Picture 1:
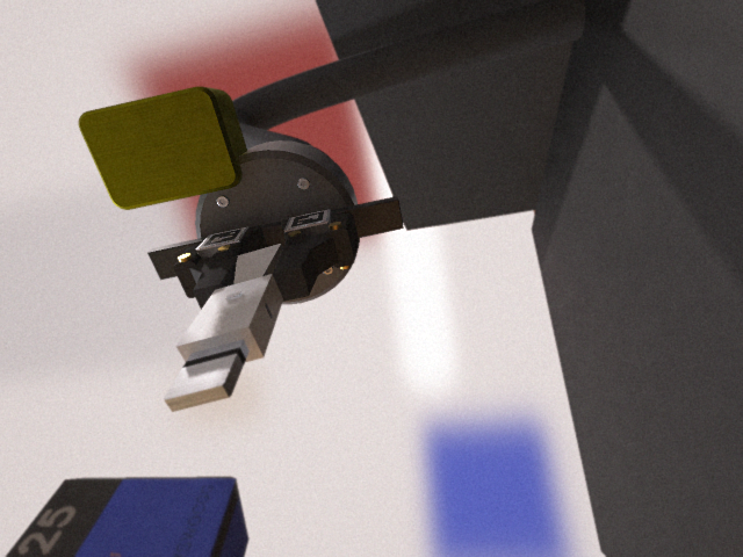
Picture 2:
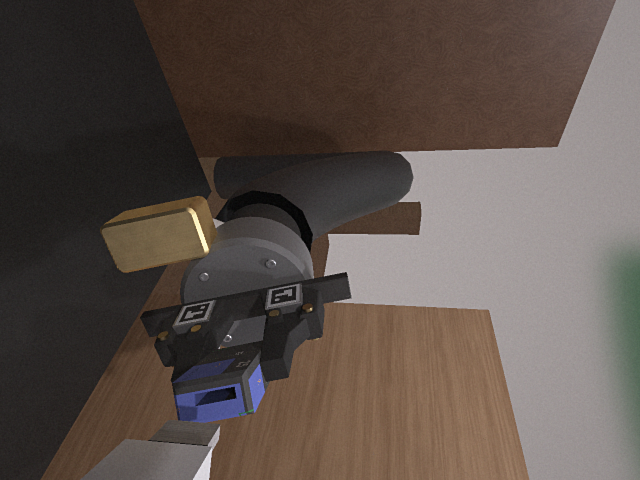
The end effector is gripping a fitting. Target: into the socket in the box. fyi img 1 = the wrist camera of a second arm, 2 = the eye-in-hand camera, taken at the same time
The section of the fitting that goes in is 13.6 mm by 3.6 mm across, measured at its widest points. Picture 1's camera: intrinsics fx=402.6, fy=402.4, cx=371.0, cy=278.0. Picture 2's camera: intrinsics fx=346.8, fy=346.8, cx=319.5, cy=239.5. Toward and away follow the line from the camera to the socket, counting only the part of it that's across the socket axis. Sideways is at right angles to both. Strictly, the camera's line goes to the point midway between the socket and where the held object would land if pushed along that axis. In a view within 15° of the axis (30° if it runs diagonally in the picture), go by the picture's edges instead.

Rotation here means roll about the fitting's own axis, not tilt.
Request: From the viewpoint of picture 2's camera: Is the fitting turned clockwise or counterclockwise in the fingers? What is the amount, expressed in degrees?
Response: clockwise, 5 degrees
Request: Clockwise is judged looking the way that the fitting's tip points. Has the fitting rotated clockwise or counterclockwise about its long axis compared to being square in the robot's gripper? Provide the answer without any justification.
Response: clockwise
